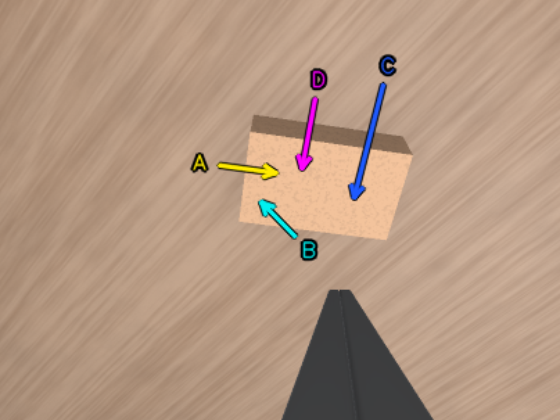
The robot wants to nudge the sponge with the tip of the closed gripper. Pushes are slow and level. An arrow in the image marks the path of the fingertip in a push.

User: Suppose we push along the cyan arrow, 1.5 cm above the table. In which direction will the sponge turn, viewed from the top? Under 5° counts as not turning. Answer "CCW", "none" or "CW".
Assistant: CW
